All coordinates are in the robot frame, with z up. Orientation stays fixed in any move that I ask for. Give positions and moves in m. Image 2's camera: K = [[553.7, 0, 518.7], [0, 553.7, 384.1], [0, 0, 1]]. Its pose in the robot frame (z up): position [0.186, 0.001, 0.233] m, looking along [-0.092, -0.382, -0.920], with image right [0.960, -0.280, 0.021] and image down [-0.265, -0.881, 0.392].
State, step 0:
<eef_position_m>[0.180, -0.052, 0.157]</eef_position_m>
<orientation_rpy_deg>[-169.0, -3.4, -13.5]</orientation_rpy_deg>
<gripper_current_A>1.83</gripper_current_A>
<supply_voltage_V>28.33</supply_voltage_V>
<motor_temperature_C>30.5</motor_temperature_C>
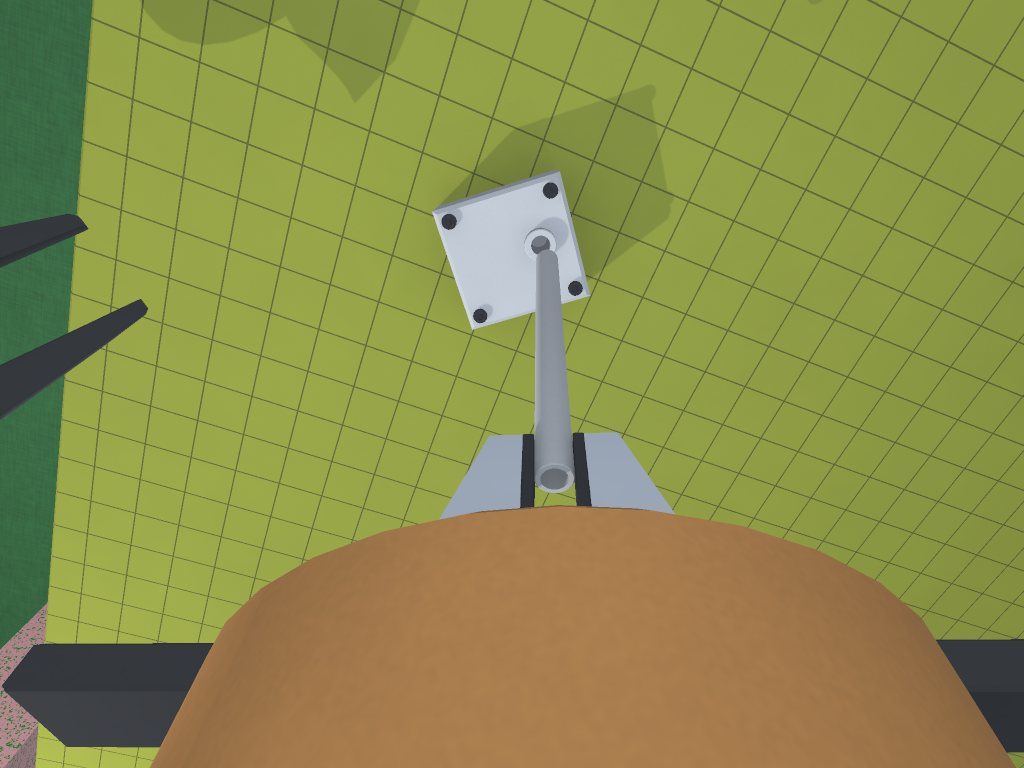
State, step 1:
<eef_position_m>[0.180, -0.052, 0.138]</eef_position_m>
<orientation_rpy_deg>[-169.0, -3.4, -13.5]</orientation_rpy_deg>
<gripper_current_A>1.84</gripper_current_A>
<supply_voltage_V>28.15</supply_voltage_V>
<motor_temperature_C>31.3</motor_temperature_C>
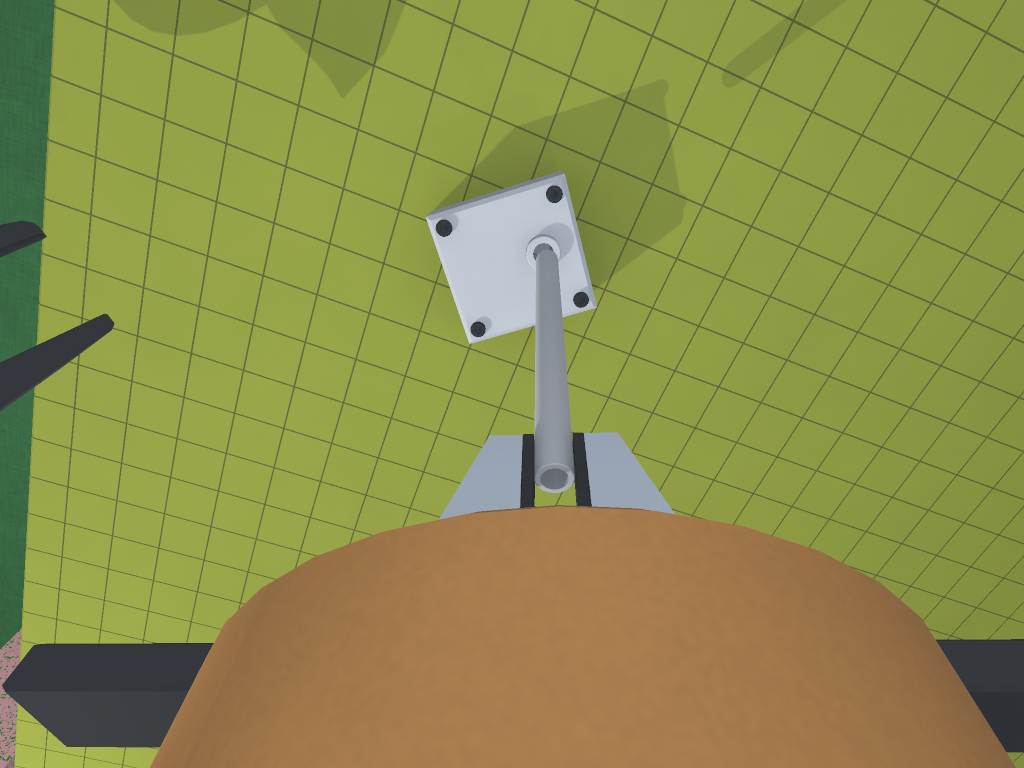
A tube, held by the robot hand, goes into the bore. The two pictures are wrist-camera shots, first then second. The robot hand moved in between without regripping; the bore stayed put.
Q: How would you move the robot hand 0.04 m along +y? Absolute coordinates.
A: [0.180, -0.012, 0.138]
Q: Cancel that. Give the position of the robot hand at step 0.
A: [0.180, -0.052, 0.157]
